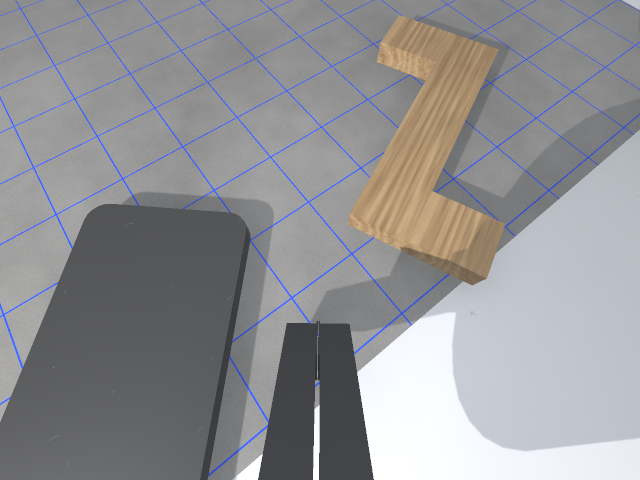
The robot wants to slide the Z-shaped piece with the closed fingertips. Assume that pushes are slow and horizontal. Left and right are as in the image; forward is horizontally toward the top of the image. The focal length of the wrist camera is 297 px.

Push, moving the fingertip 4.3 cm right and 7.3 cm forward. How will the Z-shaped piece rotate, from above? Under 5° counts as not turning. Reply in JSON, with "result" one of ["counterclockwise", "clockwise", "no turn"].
{"result": "no turn"}

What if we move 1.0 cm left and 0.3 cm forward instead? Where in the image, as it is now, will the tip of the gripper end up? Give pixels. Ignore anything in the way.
(292, 323)
